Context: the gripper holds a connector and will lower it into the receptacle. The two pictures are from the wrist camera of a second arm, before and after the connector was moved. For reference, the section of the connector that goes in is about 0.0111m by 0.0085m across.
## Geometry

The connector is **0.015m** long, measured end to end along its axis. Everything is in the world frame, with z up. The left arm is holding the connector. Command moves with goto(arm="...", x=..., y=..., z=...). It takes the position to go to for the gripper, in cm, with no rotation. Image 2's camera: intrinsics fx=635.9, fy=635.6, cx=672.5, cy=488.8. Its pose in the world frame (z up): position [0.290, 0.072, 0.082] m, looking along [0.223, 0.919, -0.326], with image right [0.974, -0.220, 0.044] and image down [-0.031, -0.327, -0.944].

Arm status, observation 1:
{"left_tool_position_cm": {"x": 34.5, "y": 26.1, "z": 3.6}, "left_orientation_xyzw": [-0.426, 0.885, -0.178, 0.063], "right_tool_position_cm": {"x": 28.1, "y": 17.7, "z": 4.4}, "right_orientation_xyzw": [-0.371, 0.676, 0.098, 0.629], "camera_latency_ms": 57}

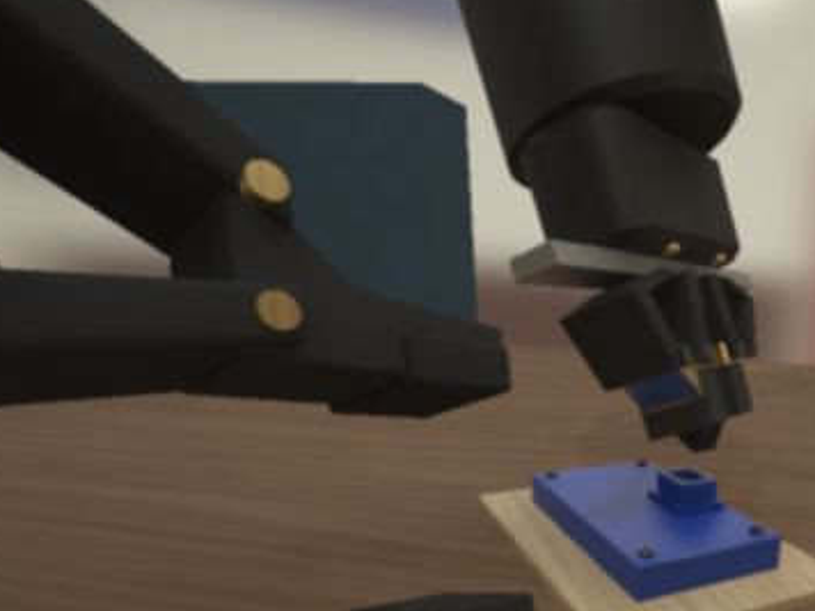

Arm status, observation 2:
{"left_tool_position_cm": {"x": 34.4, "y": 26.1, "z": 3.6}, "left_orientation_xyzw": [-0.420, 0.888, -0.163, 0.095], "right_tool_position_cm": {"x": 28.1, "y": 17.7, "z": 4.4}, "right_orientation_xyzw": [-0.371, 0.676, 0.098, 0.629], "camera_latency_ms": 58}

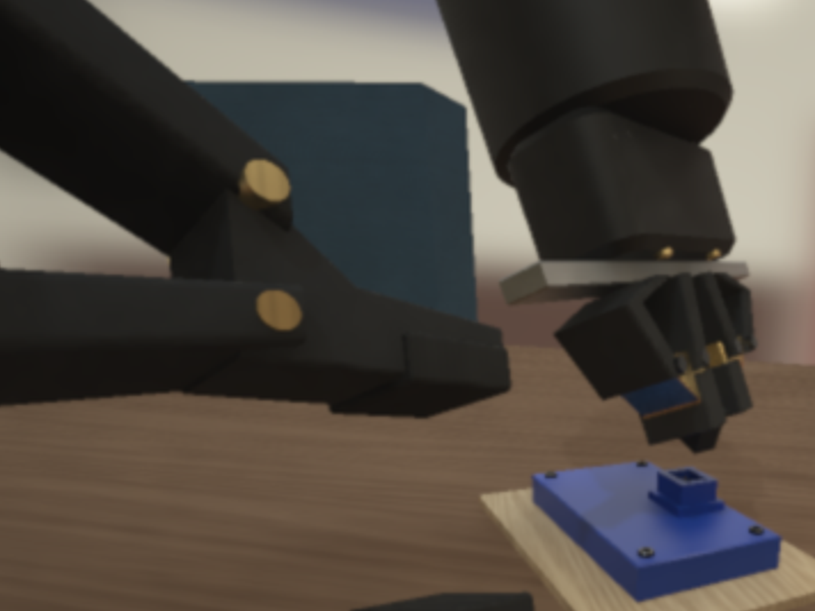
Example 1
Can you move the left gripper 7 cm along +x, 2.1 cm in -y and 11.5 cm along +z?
goto(arm="left", x=41.4, y=24.0, z=15.1)
